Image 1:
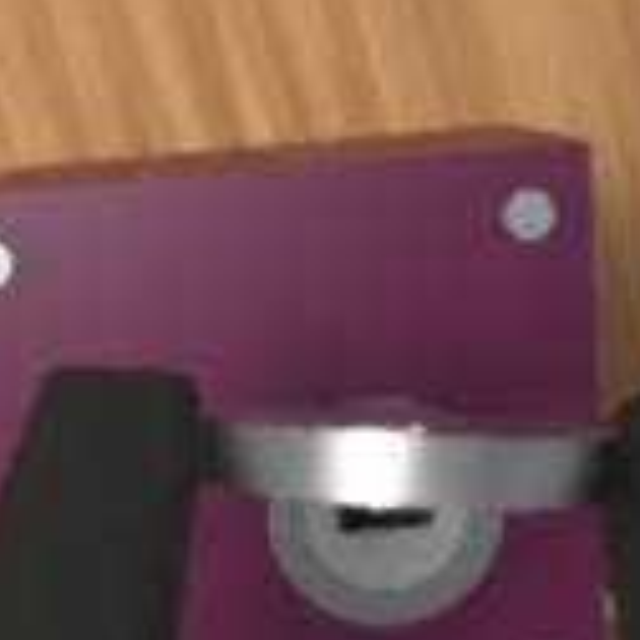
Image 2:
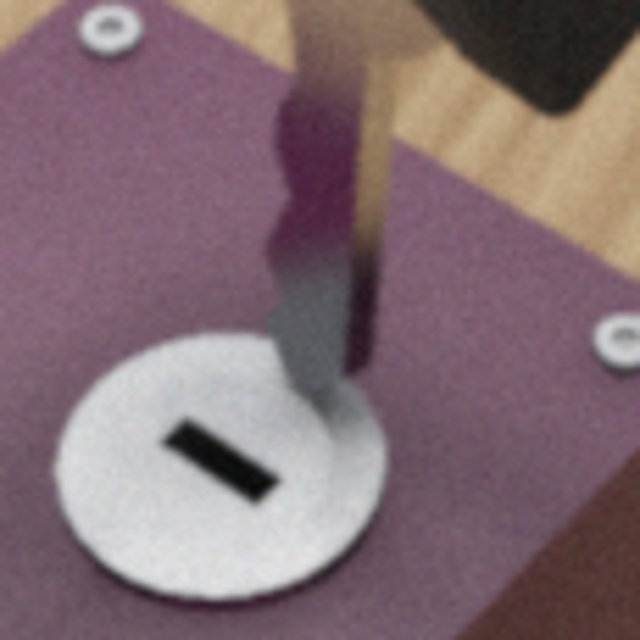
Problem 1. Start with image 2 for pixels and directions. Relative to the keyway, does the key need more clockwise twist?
No.

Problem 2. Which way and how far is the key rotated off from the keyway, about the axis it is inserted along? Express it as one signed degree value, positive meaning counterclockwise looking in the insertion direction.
-8°

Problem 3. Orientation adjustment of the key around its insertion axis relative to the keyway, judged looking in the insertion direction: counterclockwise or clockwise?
counterclockwise

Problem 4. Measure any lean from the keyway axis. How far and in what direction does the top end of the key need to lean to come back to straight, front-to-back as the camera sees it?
7° toward the camera

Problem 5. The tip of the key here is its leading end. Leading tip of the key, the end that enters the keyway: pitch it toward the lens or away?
Away

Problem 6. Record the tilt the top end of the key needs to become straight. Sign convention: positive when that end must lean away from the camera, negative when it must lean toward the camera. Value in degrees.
-7°

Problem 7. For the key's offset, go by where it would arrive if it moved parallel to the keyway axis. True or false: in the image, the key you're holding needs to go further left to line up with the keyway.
True

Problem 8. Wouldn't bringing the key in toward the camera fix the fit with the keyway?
Yes

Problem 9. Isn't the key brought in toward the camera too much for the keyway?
No

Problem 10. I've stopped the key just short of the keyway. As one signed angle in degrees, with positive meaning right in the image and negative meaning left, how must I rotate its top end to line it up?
-6°
